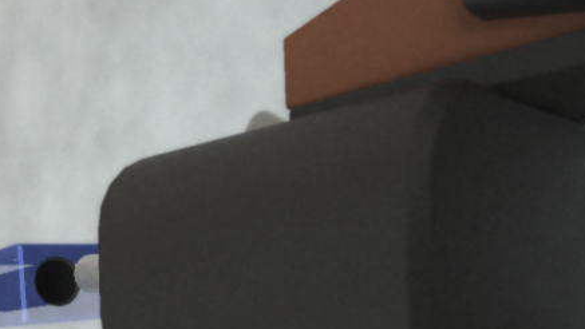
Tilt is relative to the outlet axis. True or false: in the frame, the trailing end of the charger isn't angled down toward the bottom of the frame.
False
